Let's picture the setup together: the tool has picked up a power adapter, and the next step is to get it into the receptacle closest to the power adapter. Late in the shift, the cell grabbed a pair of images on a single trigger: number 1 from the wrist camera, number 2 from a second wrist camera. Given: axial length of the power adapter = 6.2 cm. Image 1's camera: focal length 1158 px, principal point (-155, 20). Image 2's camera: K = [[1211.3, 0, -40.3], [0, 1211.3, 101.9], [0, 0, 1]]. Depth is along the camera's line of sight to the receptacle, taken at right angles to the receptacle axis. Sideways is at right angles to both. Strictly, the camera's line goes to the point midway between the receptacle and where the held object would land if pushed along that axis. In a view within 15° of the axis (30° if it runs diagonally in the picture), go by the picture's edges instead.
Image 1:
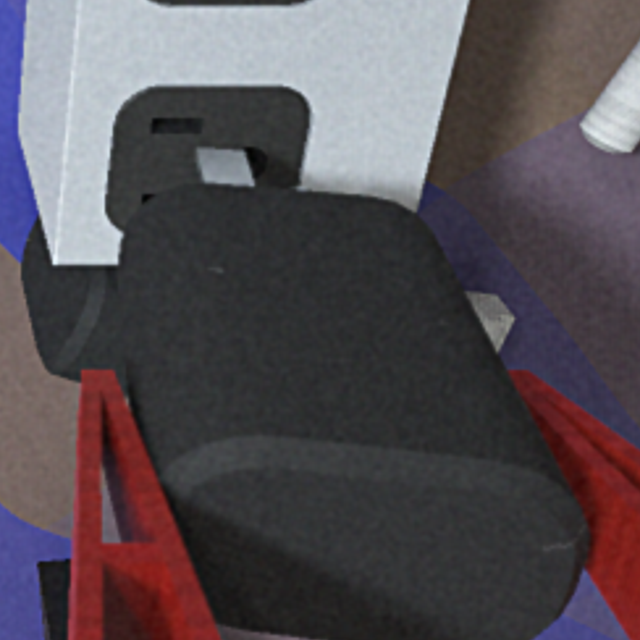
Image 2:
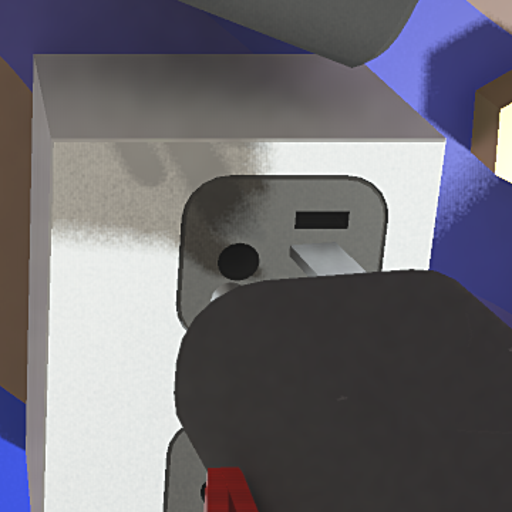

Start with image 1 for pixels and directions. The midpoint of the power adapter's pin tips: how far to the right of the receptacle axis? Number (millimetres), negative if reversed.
3.3

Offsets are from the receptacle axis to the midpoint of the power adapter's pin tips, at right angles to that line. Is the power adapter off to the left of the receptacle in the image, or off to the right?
It's off to the right.

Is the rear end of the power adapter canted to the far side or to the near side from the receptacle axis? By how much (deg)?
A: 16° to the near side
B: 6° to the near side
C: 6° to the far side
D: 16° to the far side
B

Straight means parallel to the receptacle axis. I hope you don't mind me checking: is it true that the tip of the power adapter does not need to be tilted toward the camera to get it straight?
No
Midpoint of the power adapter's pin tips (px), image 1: (251, 195)
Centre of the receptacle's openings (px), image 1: (207, 164)
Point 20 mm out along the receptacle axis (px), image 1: (250, 246)
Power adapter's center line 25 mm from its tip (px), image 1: (285, 308)
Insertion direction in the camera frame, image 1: [0.00, -0.42, 0.91]
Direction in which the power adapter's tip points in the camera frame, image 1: [0.16, -0.40, 0.90]
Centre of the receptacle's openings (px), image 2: (280, 262)
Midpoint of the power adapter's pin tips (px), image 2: (269, 293)
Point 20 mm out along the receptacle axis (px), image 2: (321, 334)
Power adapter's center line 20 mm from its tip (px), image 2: (337, 375)
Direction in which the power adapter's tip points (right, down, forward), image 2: [-0.16, -0.33, 0.93]
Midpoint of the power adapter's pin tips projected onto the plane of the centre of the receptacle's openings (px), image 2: (254, 264)
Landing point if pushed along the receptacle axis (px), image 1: (232, 162)
